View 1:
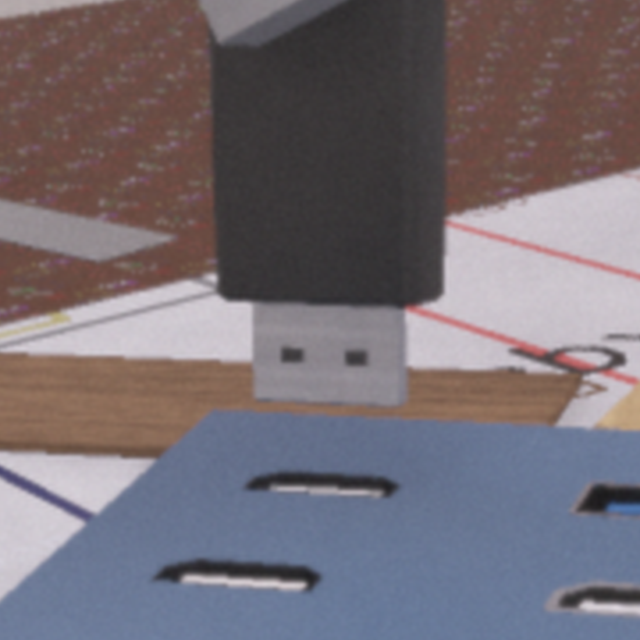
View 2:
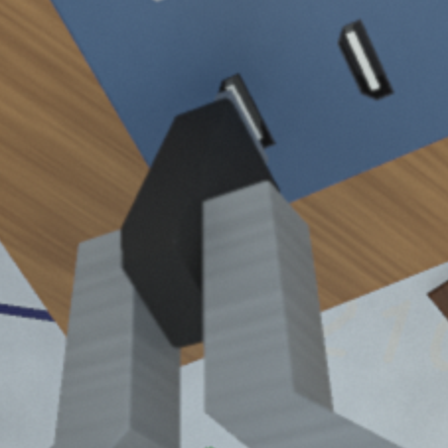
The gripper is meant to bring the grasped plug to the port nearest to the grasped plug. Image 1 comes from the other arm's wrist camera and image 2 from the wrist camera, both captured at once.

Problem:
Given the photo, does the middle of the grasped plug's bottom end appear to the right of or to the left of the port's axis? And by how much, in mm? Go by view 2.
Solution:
1 mm left
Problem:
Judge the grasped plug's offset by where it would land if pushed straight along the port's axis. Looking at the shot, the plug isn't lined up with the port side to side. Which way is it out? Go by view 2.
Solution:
Left
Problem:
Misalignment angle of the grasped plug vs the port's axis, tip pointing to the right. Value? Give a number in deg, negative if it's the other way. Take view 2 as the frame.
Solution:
10
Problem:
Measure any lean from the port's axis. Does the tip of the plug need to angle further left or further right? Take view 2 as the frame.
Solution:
Further left
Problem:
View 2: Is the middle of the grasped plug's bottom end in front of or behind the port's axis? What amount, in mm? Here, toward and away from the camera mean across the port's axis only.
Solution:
1 mm in front
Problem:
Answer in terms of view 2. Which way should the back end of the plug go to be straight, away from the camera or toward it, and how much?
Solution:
Toward the camera, 5 degrees.
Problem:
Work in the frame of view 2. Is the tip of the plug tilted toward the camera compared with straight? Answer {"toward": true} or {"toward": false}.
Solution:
{"toward": true}
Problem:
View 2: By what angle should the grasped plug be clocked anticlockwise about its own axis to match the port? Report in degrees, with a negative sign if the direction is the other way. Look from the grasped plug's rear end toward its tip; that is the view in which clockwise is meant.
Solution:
0
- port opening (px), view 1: (324, 483)
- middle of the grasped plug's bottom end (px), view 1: (333, 401)
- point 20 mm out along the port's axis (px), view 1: (305, 270)
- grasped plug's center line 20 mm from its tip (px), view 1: (330, 172)
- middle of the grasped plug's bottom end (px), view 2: (238, 127)
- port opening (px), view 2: (244, 115)
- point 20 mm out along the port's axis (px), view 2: (244, 166)
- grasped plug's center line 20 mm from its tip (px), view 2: (214, 192)
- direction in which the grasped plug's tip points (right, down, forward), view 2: [0.21, -0.59, 0.78]
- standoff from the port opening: 8 mm
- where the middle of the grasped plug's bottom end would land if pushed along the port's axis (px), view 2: (238, 108)
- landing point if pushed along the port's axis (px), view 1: (340, 483)
